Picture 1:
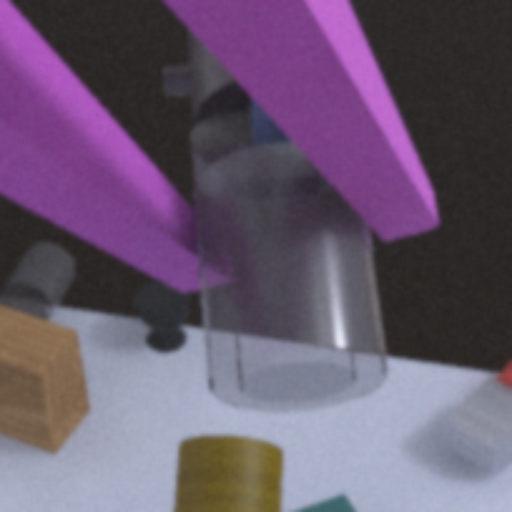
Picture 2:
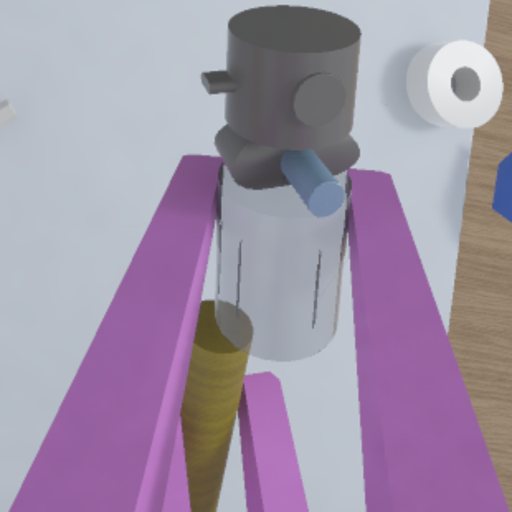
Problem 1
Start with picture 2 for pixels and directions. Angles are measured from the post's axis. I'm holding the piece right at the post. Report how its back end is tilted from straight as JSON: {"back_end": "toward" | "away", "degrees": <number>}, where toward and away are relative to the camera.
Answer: {"back_end": "toward", "degrees": 2}
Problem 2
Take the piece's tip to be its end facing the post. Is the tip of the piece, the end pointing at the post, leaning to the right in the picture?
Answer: Yes
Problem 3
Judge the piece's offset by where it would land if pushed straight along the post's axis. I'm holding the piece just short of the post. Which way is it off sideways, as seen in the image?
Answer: Right.
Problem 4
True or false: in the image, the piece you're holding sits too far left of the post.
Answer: False
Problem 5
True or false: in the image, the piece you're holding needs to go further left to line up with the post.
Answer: True
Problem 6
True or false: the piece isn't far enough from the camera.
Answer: True
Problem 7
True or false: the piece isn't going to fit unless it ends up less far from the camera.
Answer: False
